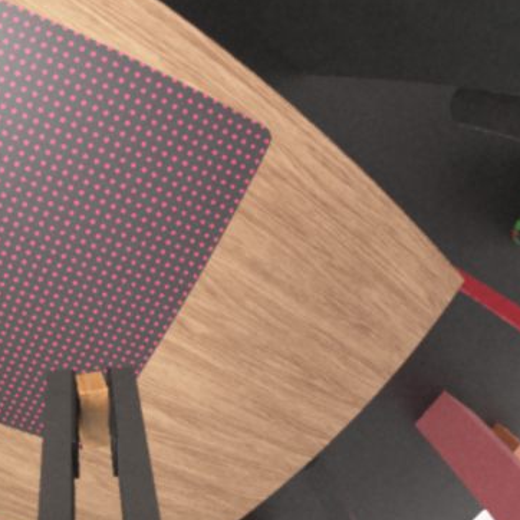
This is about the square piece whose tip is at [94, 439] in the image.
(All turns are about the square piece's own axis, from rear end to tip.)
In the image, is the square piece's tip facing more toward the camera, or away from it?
Away
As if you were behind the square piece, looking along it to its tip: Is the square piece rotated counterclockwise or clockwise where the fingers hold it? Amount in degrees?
Counterclockwise, 10.4 degrees
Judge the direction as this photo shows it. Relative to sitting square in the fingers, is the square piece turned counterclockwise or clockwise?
Counterclockwise
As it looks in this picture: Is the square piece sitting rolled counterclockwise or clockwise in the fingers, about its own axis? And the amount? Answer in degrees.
Counterclockwise, 10.4 degrees
